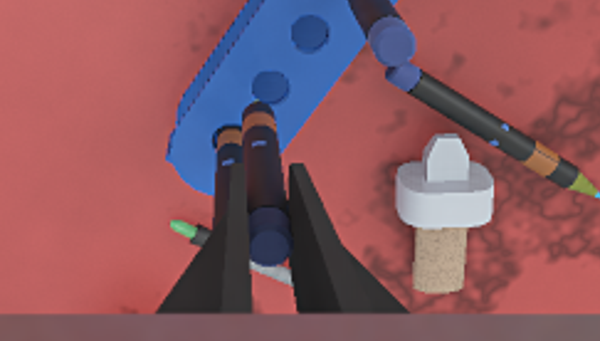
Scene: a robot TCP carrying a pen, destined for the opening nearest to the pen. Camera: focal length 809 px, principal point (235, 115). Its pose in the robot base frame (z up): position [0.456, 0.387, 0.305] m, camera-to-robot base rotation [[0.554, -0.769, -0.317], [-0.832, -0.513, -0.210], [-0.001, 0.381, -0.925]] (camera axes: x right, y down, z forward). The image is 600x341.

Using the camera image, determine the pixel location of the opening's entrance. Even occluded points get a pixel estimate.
(269, 89)
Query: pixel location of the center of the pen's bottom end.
(256, 100)
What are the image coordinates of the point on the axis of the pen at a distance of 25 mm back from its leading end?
(259, 128)
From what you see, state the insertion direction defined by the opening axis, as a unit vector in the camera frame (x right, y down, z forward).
[0.00, -0.38, 0.92]
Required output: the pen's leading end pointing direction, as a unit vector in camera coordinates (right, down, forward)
[0.00, -0.31, 0.95]
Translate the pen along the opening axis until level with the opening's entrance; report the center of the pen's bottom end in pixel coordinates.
(256, 90)
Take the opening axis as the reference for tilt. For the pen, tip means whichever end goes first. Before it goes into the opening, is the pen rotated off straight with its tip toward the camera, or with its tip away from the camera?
It's rotated with its tip away from the camera.
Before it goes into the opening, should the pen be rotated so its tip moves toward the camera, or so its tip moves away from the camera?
It should be rotated so its tip moves toward the camera.
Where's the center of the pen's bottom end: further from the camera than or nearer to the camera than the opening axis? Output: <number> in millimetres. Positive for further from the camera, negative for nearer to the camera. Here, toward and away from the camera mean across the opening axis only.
0
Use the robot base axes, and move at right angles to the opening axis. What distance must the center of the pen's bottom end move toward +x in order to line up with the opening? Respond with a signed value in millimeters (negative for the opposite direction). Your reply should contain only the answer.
3
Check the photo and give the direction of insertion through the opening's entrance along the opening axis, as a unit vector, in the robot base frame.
[0.00, 0.00, -1.00]
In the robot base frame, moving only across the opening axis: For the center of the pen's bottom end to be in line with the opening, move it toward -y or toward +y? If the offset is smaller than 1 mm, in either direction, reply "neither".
-y
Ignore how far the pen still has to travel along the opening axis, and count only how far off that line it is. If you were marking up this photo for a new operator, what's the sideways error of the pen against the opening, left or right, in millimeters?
Left, 4 mm
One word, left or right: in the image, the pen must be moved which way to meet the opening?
right
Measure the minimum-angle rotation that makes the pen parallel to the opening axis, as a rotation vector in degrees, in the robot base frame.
[2, -3, 0]
